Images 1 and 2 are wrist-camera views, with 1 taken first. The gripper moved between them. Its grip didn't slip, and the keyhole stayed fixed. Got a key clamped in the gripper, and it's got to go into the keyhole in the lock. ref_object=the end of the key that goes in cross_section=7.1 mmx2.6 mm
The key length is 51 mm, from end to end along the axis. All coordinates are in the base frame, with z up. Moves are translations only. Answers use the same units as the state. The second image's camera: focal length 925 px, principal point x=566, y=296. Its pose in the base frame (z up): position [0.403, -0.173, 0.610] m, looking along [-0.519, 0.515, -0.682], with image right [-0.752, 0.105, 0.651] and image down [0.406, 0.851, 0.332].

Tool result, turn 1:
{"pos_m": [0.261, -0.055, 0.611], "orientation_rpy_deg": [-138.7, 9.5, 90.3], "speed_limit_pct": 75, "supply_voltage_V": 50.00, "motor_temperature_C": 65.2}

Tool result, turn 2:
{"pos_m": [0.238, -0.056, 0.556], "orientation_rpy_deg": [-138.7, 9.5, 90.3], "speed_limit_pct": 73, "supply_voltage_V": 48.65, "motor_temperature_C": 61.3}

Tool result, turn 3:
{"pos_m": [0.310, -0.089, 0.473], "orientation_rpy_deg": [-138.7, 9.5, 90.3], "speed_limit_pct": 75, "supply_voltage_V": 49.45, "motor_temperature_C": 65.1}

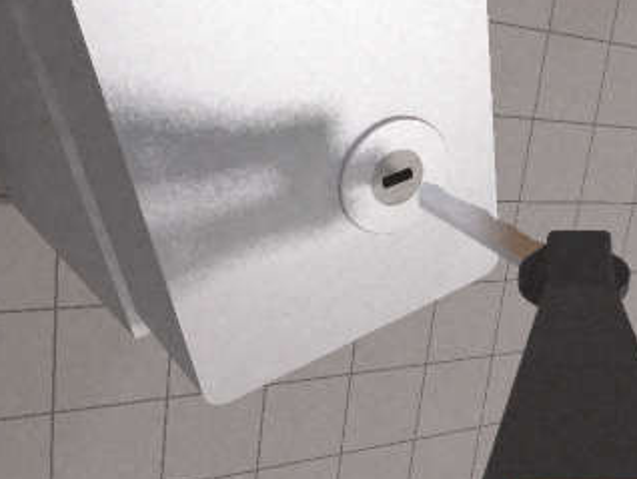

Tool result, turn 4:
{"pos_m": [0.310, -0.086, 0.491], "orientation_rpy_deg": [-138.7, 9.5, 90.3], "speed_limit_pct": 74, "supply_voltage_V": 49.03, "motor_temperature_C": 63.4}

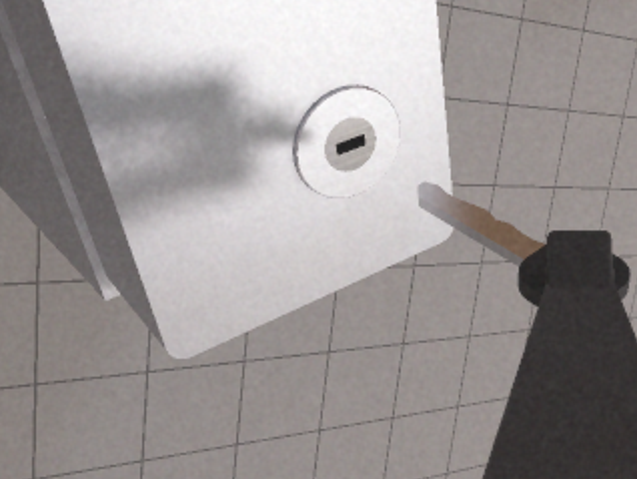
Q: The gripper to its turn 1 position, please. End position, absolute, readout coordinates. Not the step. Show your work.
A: Now at [0.310, -0.086, 0.491]
Move by [-0.049, 0.031, 0.120]
x: 0.310 - 0.049 = 0.261
y: -0.086 + 0.031 = -0.055
z: 0.491 + 0.120 = 0.611
Final answer: [0.261, -0.055, 0.611]
